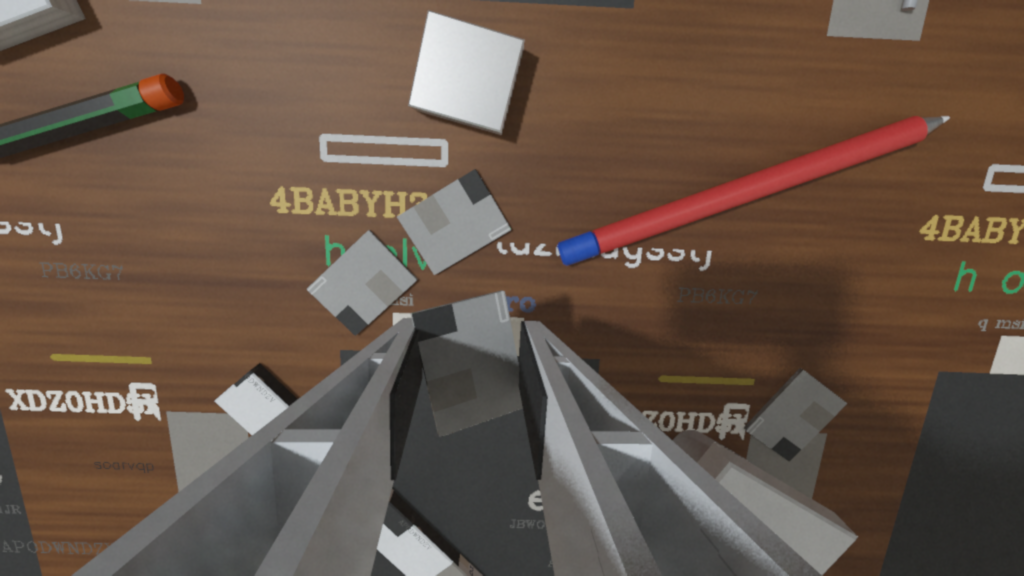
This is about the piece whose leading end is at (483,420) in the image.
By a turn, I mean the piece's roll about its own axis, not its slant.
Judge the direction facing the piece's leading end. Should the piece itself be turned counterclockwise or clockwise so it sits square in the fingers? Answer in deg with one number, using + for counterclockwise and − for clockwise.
+17

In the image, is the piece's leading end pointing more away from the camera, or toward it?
away

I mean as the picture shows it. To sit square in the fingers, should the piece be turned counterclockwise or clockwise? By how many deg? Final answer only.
clockwise, 17 degrees
